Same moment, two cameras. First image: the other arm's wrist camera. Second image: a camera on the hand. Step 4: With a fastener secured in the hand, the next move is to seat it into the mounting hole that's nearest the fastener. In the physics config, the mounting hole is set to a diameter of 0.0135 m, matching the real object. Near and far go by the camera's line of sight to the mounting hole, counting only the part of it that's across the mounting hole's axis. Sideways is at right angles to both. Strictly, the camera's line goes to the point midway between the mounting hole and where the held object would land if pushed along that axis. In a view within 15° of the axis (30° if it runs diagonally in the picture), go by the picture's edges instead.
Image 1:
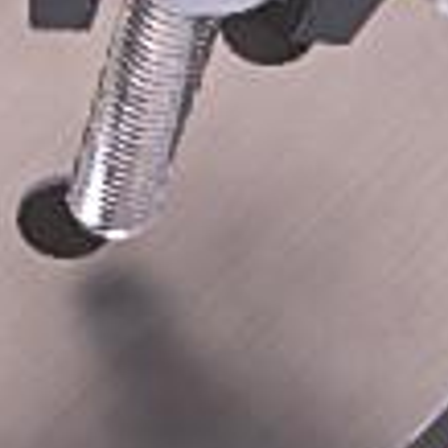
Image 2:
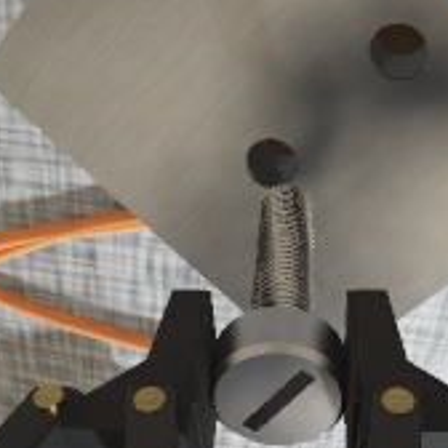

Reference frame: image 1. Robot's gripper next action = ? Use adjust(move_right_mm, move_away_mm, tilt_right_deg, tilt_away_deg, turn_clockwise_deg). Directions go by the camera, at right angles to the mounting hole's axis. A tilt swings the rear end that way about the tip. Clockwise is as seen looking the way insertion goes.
adjust(-5.9, 4.7, -8, 0, 0)
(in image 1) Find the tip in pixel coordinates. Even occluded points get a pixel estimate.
x=112, y=201
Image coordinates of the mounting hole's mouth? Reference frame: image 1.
x=66, y=216
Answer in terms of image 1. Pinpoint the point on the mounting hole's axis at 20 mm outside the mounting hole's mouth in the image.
x=67, y=132
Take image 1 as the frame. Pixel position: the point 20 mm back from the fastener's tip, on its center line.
x=139, y=114
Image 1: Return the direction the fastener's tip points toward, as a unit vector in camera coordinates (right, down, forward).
[-0.09, 0.49, 0.87]
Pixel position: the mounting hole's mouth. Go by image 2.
x=272, y=164
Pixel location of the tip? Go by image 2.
x=286, y=205
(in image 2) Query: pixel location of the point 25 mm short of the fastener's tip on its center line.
x=284, y=262
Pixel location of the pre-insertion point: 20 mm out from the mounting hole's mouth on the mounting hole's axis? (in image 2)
x=255, y=201
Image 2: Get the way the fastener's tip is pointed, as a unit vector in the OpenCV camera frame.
[0.00, -0.54, 0.84]
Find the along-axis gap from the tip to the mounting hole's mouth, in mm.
11.3 mm
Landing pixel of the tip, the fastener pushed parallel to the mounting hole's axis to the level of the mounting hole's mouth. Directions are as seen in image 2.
x=294, y=184
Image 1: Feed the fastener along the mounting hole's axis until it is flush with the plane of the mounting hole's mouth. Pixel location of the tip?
x=110, y=247
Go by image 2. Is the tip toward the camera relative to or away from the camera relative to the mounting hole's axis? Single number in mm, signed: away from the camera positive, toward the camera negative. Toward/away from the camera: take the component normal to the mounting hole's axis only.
+2.7
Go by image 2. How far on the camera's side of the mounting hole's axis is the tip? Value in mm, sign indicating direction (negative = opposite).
-2.7
